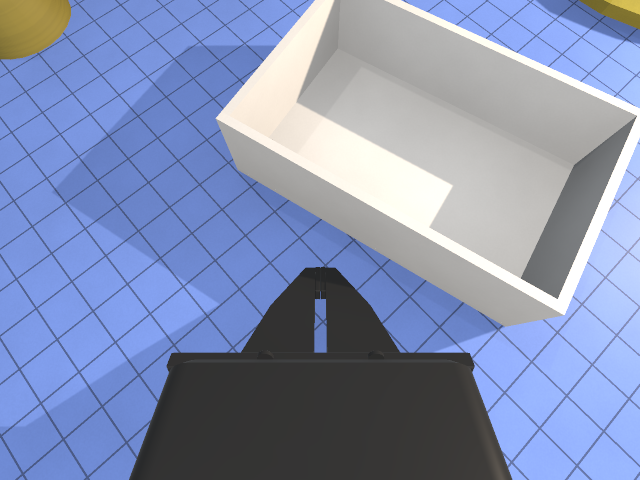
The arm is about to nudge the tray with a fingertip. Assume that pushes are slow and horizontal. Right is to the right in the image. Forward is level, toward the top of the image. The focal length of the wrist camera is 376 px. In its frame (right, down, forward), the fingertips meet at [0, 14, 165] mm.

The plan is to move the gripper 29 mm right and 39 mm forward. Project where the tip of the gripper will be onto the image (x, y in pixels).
[382, 189]

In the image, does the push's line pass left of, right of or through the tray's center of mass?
Through it

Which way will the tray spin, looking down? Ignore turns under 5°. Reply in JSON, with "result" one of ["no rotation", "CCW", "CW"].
{"result": "no rotation"}

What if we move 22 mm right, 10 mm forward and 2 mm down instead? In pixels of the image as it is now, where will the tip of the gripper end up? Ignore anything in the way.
[368, 250]

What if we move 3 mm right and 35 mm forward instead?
[326, 198]

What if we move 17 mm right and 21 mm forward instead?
[357, 226]
